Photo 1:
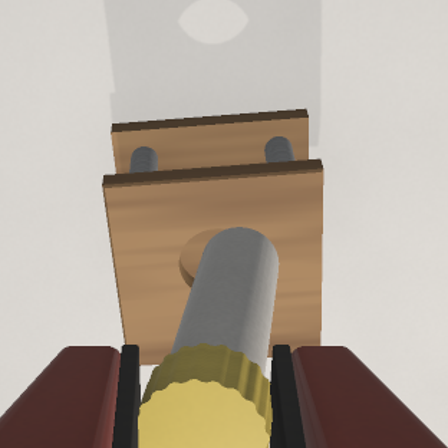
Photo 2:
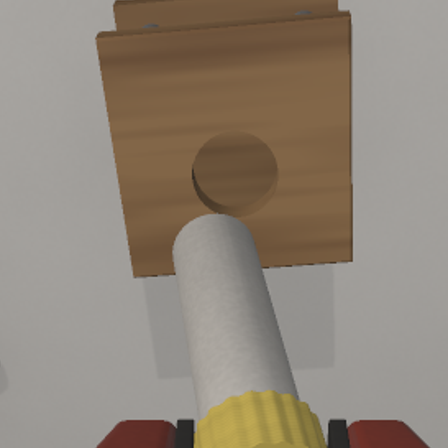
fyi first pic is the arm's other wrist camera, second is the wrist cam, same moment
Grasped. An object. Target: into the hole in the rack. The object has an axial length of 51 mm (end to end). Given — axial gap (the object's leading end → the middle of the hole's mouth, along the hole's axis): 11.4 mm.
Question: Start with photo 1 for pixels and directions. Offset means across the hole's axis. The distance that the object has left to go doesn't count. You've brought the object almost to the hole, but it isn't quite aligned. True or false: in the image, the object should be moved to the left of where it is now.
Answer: True
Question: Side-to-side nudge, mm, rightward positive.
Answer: -3.8 mm
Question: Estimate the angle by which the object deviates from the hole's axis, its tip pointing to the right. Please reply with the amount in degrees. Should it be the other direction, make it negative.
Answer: 7.1
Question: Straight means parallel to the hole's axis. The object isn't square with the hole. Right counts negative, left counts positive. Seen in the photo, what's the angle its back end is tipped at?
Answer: 7.1°
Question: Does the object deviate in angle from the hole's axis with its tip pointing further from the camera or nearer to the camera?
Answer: further
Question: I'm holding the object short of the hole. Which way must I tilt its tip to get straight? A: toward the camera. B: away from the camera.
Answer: A
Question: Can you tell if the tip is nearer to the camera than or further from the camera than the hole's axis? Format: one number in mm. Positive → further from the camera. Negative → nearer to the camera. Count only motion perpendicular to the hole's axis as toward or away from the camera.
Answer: -6.3
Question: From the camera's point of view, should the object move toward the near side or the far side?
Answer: Toward the far side.
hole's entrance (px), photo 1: (217, 263)
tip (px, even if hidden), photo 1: (240, 261)
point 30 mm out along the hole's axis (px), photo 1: (222, 366)
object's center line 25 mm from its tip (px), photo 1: (224, 333)
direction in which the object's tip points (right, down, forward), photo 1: [0.14, -0.52, 0.84]
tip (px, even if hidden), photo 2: (213, 248)
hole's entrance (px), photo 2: (235, 175)
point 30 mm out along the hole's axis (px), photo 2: (234, 259)
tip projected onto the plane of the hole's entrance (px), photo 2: (214, 218)
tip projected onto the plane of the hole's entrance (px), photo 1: (237, 227)
